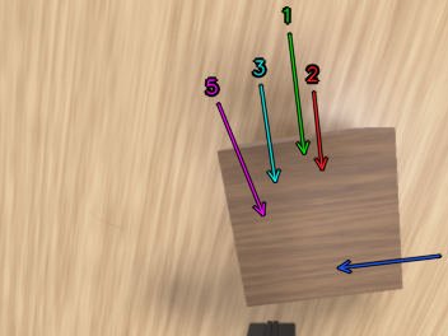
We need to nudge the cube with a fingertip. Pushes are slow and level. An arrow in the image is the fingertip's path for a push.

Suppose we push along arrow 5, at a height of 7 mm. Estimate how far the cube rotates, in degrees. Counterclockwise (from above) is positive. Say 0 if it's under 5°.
41
